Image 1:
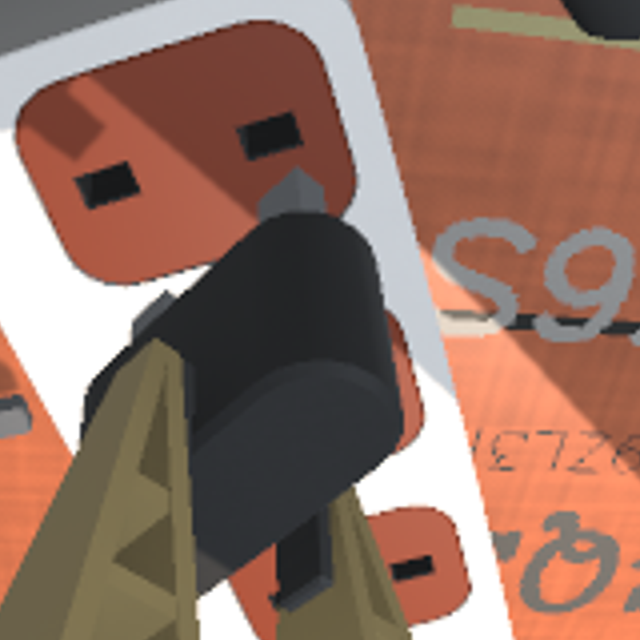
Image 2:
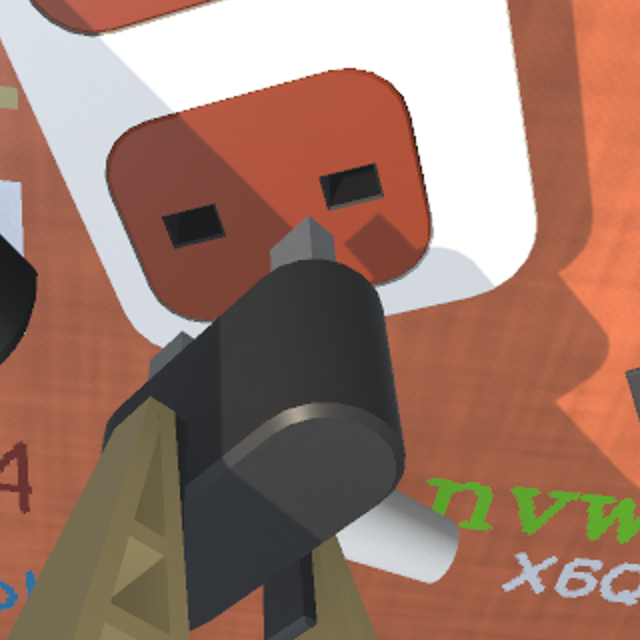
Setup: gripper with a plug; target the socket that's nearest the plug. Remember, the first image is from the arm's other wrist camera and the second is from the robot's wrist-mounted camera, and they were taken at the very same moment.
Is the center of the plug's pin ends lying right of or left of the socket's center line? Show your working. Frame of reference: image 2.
Leading end at [237, 298], socket at [271, 207]
Gap along the axis ≈ 21.2 mm
Pushed straight in, it lands at [244, 206]
Its miss has a component of 27.5 px left
Scale that way ≈ 7.43 px/mm
Offset = 27.5 / 7.43 = 3.7 mm
=> Left

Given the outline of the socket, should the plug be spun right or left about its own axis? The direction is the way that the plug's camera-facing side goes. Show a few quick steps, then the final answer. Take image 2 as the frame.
Across its leading end, its midline runs from [225, 289] to [249, 307]
Matched to the socket, that would run from [232, 285] to [242, 311]
So it's rolled about 31° left
=> Right

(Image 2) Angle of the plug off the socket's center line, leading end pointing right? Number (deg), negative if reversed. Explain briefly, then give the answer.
Leading end at [237, 298]
30 mm back along its center line: [235, 469]
If it were straight, that would be at [225, 470]
The difference has a component of 10.7 px right
At about 9.85 px/mm, that's 10.7 / 9.85 = 1.1 mm
Its back end leans asin(1.1 / 30) = 2° that way, so its leading end points left
=> -2
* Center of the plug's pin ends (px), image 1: [223, 253]
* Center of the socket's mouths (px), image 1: [187, 161]
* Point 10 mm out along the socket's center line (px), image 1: [189, 202]
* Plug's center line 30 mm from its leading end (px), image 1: [224, 435]
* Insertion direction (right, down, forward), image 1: [-0.05, -0.67, 0.74]
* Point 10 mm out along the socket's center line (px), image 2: [269, 248]
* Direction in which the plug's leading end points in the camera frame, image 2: [0.01, -0.69, 0.72]
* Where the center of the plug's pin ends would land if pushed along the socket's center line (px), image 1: [216, 160]
